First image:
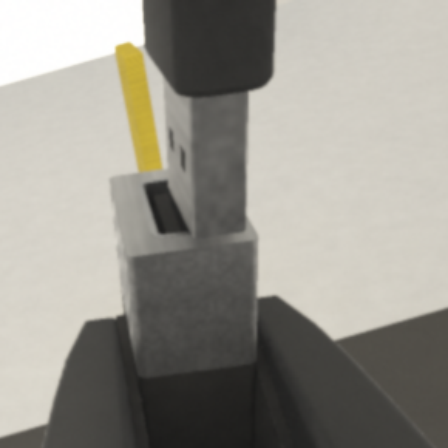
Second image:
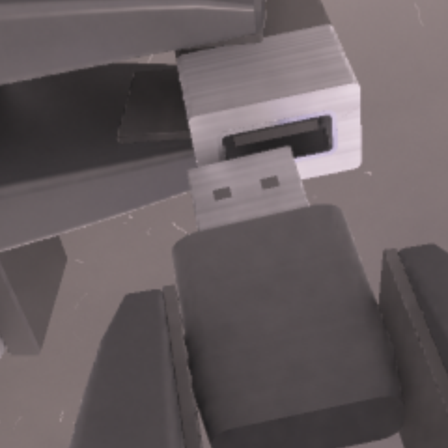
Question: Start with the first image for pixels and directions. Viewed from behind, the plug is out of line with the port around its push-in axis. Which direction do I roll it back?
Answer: Clockwise
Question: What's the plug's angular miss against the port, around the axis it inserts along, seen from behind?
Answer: 2 degrees counterclockwise
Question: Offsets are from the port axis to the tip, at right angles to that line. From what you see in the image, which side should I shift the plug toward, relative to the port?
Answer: The left
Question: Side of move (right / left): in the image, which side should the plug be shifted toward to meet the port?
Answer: Left
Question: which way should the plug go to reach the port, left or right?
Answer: left
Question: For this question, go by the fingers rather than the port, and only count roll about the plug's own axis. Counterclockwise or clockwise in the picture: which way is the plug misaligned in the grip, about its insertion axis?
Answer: counterclockwise
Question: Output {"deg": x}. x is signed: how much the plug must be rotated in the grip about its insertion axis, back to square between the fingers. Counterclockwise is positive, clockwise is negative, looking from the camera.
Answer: {"deg": -5}
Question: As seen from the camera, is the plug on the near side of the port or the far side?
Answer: near
